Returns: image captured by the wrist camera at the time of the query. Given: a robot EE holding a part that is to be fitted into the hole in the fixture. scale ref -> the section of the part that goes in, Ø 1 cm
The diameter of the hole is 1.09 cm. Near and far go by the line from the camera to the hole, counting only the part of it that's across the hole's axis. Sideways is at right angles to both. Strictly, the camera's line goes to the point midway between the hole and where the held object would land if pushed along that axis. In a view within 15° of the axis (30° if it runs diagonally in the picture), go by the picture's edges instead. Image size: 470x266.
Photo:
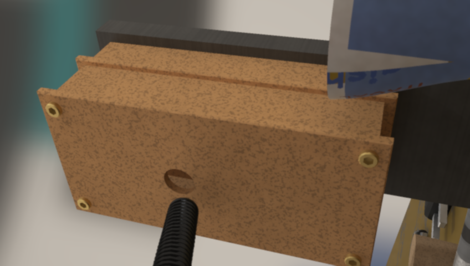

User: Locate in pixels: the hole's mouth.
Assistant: (179, 181)
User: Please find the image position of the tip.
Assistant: (183, 210)
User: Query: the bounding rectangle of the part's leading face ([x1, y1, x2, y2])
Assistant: [168, 197, 198, 223]
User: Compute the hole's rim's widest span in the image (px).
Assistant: 33 px
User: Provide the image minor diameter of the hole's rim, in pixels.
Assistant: 22 px
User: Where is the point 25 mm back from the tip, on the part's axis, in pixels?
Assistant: (174, 256)
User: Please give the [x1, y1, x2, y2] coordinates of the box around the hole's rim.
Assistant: [163, 169, 194, 194]
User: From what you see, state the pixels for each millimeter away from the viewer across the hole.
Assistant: 2.0
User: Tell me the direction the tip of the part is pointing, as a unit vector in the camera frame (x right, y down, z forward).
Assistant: [0.00, -0.34, 0.94]
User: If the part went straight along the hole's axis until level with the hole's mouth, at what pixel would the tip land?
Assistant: (193, 191)
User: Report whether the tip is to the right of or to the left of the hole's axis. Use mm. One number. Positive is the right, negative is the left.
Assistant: +5.7
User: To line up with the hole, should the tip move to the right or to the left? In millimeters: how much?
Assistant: Left, 5.7 mm
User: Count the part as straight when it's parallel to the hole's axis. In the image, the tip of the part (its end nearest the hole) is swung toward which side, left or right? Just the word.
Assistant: left
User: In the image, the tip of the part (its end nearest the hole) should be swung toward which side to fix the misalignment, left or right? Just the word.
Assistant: right
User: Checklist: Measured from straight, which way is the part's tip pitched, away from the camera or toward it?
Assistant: The tip is pitched 24° away from the camera.
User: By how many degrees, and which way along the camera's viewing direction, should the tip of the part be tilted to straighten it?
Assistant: 24° toward the camera
